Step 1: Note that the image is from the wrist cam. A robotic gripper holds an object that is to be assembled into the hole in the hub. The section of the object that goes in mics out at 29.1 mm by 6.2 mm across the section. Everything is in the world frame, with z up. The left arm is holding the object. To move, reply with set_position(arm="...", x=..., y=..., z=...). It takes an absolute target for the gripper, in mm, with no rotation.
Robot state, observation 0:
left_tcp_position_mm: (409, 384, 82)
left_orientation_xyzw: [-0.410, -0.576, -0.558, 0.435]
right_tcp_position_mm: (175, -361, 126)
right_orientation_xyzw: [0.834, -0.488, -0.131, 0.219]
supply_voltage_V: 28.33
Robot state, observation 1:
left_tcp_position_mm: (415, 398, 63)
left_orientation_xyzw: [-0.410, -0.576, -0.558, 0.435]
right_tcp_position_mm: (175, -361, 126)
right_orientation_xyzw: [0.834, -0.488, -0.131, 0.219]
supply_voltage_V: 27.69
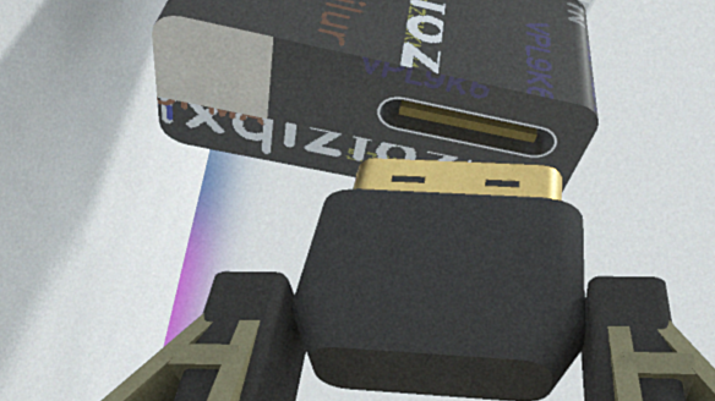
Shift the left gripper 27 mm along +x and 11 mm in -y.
set_position(arm="left", x=442, y=387, z=63)
